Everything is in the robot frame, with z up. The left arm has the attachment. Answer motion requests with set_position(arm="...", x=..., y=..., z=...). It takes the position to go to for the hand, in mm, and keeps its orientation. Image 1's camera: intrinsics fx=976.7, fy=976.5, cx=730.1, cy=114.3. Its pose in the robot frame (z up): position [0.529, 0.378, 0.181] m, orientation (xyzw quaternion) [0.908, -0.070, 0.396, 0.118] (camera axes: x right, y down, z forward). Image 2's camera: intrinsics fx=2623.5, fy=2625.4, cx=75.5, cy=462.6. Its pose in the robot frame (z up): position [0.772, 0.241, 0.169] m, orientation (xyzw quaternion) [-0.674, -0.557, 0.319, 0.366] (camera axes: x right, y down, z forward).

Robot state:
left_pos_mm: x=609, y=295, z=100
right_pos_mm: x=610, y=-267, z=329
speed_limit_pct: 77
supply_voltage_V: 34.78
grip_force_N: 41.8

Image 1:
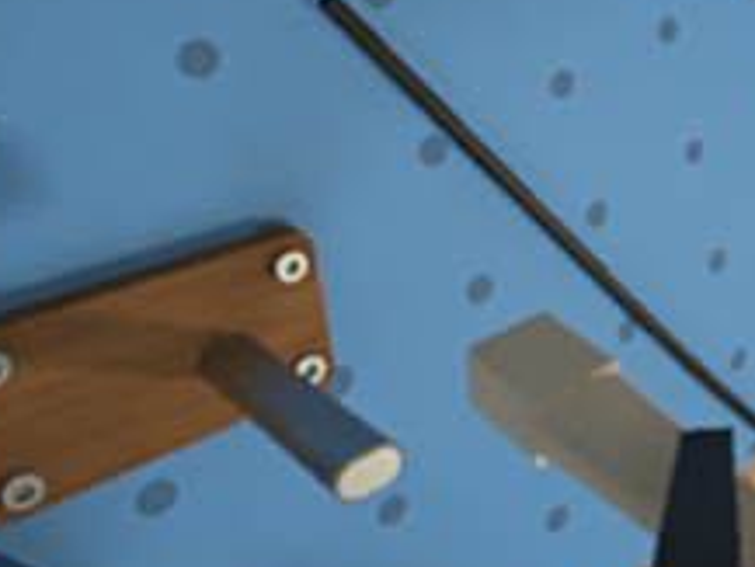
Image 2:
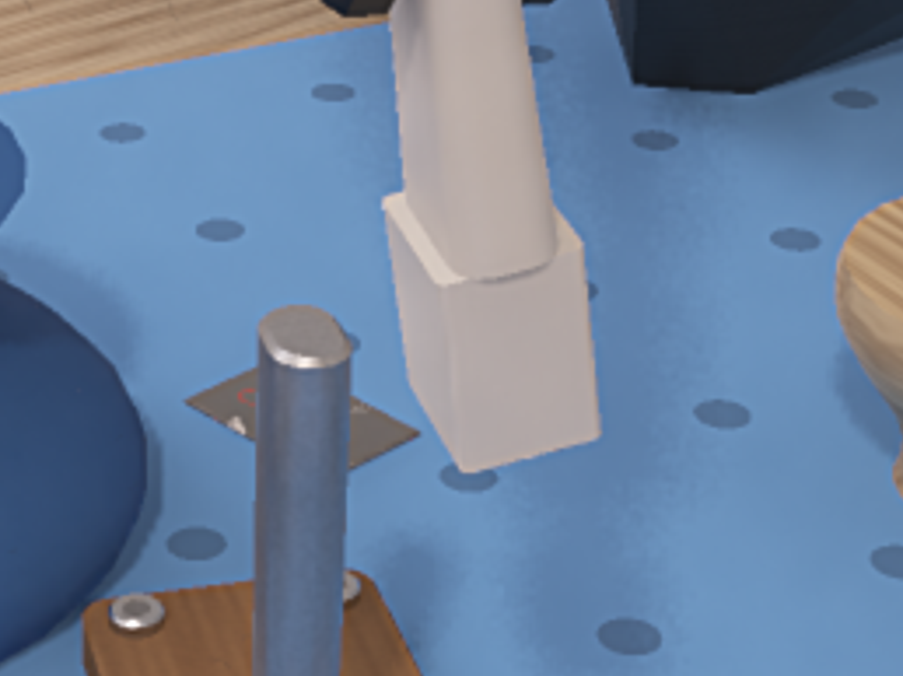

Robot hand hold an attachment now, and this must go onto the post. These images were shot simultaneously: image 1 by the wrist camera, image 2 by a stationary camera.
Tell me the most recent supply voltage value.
34.78 V

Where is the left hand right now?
x=609, y=295, z=100

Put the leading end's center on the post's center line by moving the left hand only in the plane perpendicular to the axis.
set_position(arm="left", x=587, y=285, z=100)

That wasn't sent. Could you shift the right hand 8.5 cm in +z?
set_position(arm="right", x=610, y=-267, z=414)
